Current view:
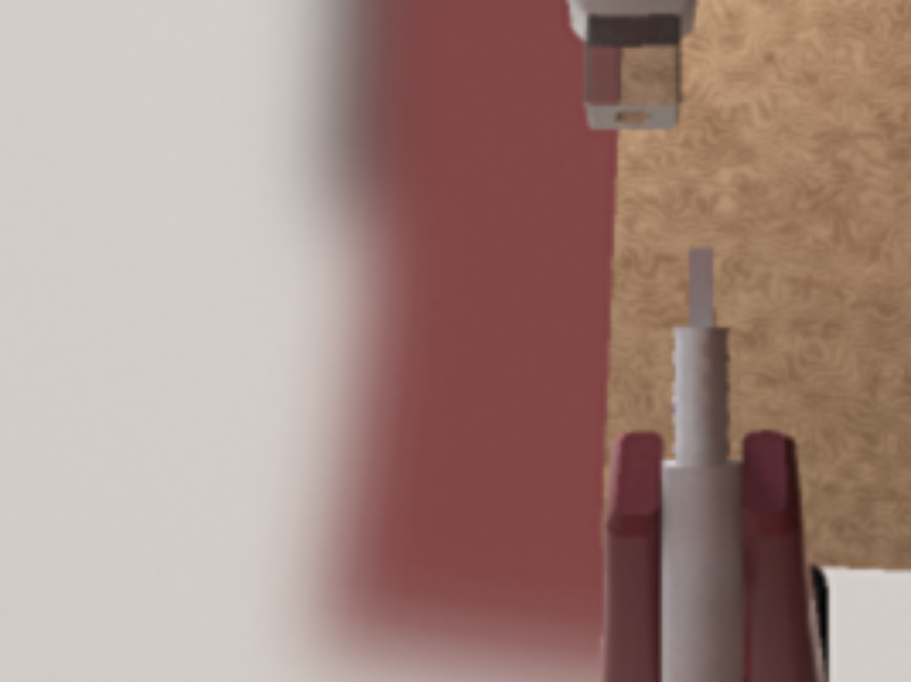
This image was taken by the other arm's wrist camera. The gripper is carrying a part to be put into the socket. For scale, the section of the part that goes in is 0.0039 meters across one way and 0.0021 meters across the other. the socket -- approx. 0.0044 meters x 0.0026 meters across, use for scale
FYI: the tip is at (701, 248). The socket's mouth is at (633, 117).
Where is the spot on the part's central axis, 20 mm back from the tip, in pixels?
(702, 484)
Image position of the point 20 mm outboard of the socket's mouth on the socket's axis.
(634, 350)
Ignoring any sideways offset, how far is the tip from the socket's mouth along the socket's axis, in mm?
11.3 mm
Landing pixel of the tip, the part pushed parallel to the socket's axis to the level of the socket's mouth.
(699, 118)
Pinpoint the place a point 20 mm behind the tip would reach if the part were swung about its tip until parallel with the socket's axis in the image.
(704, 485)
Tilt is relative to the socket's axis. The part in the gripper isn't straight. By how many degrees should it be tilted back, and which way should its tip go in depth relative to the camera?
3.1°, tip away from the camera
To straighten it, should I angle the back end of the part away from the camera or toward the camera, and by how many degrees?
Toward the camera, 3.1 degrees
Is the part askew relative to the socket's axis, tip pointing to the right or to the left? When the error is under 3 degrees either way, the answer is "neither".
neither
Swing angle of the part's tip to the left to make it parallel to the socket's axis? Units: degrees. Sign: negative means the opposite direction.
0.4
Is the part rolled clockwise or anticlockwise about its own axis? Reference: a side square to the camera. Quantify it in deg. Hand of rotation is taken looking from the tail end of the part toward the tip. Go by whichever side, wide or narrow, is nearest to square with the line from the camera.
Unclear from this view: somewhere between 5.0 degrees clockwise and 30.0 degrees anticlockwise. I'd look again from closer, or from another side.
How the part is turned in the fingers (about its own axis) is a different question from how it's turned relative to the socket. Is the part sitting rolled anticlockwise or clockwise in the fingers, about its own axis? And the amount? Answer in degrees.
Can't tell exactly from this view: somewhere between 14.0 degrees clockwise and 21.0 degrees anticlockwise. A closer look or another angle would help.
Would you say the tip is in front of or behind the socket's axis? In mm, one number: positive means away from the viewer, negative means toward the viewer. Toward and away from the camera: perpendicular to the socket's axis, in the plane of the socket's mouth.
0.4
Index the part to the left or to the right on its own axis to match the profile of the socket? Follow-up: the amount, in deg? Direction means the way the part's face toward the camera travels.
Unclear from this view: somewhere between 27.0 degrees left and 7.0 degrees right. I'd look again from closer, or from another side.
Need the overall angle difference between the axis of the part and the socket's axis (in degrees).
3.2
